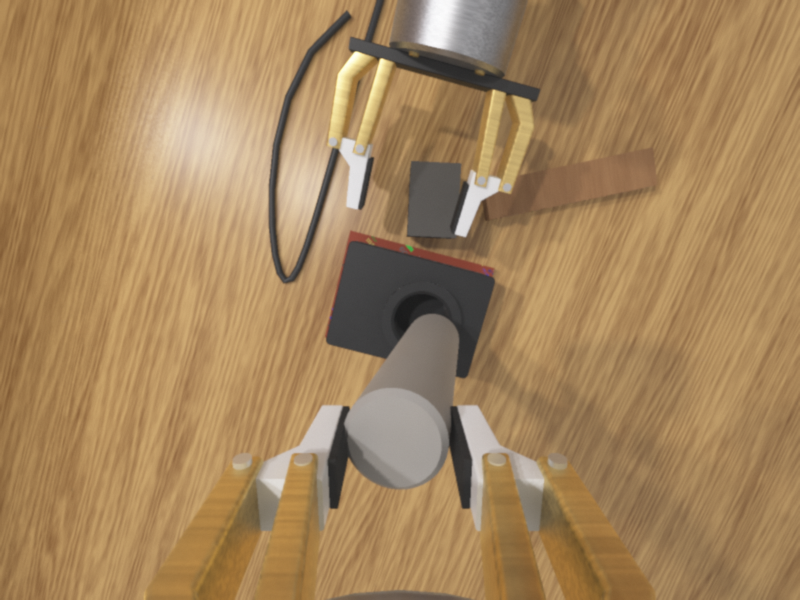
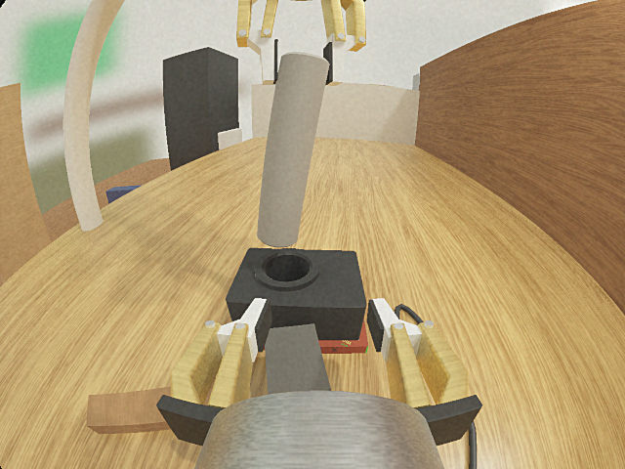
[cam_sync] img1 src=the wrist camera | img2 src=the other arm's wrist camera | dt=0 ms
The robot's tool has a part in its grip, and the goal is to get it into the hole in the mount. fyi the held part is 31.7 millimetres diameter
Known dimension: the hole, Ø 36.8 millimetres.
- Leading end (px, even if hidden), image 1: (432, 338)
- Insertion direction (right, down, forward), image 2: [-0.02, 0.87, 0.49]
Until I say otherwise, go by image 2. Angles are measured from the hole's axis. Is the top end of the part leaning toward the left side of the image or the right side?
Right side
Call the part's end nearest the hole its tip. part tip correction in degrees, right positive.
9
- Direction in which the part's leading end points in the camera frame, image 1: [0.17, -0.13, 0.98]
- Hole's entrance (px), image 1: (421, 321)
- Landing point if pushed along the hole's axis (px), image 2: (278, 261)
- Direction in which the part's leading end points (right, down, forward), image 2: [-0.18, 0.88, 0.45]
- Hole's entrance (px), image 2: (286, 265)
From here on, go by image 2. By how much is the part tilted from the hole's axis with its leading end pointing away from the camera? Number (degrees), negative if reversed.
-1
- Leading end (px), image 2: (277, 238)
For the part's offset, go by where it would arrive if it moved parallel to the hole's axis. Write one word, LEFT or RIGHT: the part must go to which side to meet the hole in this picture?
RIGHT
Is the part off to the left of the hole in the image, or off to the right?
It's off to the left.
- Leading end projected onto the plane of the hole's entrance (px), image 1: (430, 331)
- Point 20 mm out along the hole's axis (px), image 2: (285, 244)
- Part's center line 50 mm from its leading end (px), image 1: (424, 362)
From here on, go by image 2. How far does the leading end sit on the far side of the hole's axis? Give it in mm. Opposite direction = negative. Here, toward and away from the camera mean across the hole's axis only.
+6
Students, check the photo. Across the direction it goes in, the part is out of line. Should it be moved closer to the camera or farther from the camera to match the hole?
Closer
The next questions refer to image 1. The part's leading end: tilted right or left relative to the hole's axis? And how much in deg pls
Right, 9°
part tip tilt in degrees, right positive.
9
